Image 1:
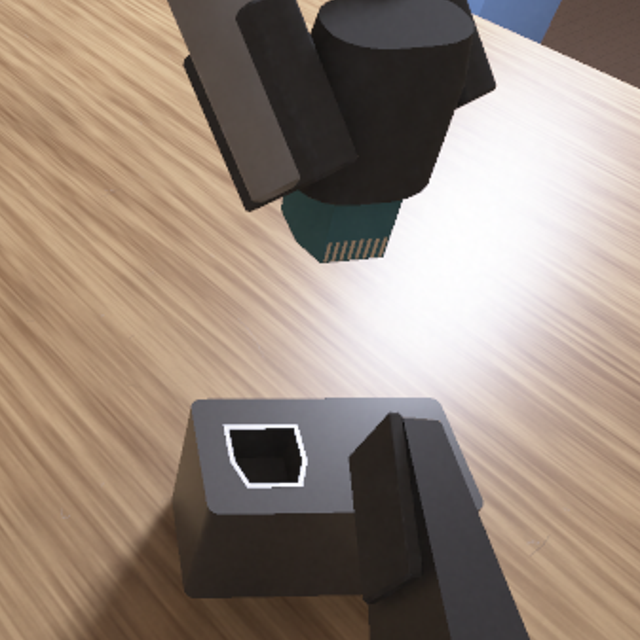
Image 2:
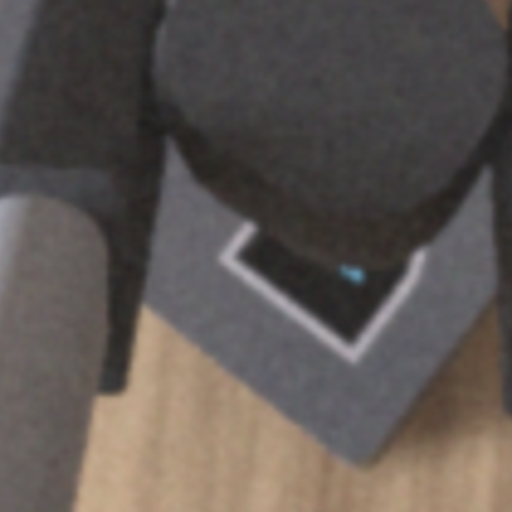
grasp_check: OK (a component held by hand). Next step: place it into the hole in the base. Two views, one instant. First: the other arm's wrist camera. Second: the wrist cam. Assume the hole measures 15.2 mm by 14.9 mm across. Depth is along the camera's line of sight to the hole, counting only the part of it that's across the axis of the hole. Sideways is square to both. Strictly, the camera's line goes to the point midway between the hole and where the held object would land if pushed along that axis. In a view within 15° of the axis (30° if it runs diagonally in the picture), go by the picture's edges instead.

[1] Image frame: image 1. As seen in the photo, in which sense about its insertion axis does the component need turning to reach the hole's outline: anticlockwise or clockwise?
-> clockwise

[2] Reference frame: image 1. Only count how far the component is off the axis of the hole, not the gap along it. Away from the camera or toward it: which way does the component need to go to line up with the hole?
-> away

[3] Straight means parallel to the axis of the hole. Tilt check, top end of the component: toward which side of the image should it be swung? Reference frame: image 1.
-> Right

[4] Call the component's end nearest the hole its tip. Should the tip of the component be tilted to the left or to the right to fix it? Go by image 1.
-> The tip should be tilted to the left.

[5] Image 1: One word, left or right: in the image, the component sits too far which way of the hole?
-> left

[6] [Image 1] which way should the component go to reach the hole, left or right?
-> right

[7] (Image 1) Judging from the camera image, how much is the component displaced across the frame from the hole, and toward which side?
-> 1 mm toward the left
